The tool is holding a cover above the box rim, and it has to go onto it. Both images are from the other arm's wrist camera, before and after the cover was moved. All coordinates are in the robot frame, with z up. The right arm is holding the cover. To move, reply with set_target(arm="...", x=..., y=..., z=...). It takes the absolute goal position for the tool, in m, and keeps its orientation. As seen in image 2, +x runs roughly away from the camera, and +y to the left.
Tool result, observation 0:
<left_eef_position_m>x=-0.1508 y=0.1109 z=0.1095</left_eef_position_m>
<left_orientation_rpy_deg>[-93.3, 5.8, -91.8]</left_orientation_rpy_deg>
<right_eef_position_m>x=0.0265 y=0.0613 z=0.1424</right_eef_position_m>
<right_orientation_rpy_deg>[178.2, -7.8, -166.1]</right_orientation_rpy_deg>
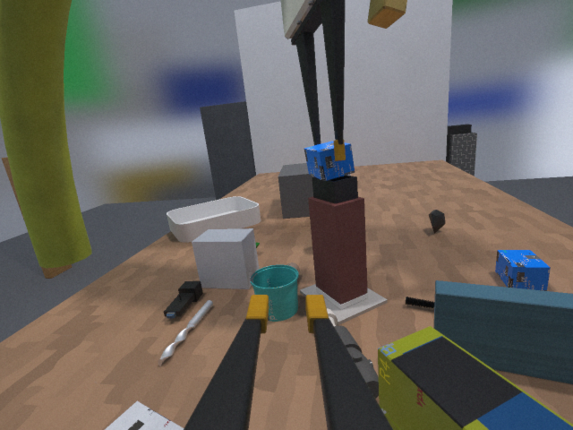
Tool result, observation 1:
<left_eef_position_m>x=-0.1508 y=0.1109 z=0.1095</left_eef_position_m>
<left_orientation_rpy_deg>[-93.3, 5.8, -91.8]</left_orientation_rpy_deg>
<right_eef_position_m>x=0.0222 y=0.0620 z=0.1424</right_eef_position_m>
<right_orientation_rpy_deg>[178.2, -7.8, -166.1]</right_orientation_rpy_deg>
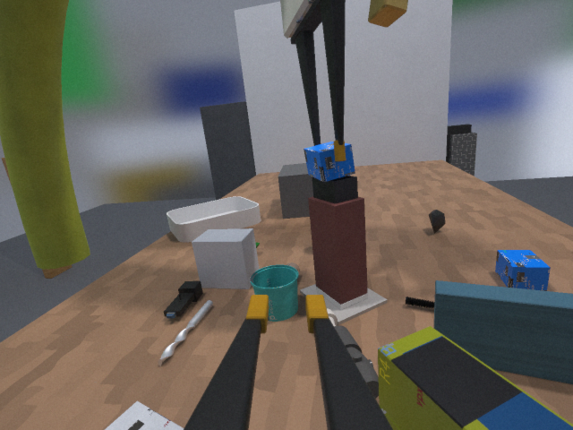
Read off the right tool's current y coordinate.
0.0620 m
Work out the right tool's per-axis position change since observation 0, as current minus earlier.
x=-0.0043 y=0.0007 z=0.0000
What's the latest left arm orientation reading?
[-93.3, 5.8, -91.8]
